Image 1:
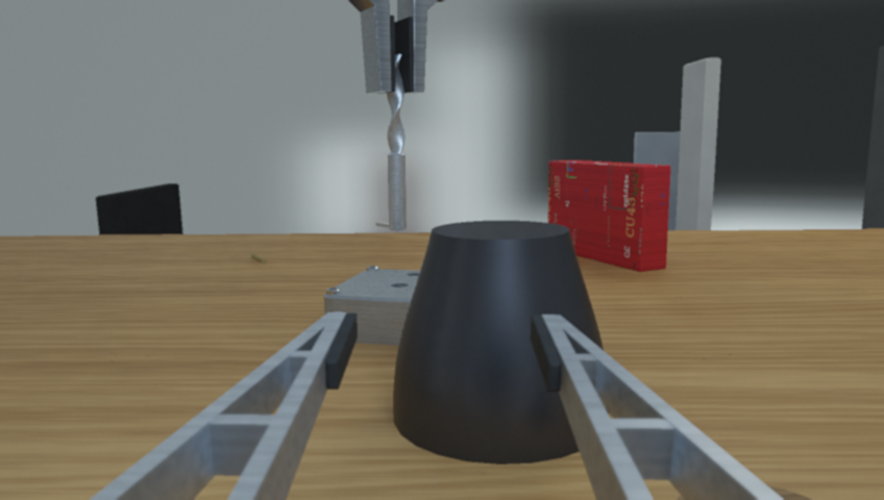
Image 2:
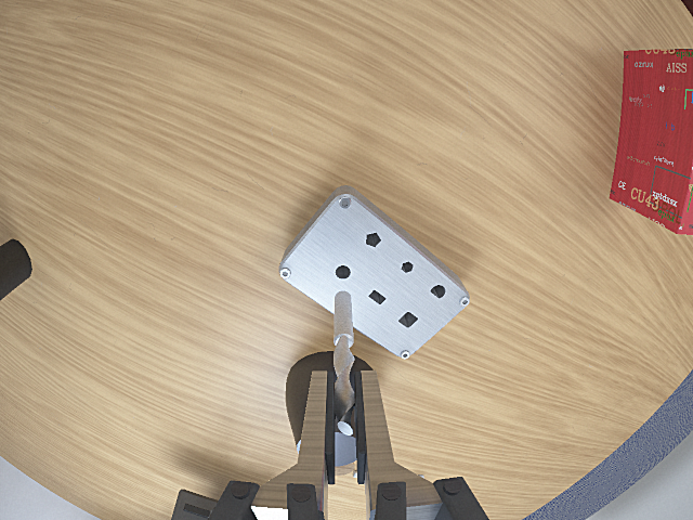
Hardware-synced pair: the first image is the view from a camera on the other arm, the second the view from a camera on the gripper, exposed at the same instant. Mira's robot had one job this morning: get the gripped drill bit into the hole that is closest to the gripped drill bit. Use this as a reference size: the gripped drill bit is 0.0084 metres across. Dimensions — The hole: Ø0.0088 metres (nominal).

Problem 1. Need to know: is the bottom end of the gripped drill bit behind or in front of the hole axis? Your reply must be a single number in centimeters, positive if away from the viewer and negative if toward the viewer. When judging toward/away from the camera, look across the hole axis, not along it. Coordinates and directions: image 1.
0.0
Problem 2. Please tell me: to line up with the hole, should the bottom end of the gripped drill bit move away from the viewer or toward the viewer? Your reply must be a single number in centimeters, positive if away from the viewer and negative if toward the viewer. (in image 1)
0.0
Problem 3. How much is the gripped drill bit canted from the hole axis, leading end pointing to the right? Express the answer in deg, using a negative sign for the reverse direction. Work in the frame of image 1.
-1
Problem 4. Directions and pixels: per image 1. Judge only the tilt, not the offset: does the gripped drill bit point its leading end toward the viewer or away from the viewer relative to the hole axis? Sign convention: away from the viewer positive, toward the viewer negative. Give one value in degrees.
0
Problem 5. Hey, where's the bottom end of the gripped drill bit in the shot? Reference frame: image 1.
(397, 229)
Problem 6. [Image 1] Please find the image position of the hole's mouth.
(399, 285)
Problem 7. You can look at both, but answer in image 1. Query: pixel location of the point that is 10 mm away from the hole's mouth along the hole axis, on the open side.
(398, 265)
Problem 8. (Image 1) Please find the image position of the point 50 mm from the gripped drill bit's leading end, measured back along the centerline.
(395, 123)
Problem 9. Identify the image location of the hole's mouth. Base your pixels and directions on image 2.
(342, 272)
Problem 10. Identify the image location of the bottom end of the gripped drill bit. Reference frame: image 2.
(342, 297)
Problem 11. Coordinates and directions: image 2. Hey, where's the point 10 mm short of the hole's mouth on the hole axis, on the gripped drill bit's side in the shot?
(342, 280)
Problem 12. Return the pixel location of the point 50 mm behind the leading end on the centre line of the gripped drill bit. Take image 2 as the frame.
(344, 364)
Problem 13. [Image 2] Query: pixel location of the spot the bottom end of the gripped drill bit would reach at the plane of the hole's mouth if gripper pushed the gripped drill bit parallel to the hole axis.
(342, 272)
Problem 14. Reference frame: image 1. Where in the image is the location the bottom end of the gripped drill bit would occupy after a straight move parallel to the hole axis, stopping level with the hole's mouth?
(399, 285)
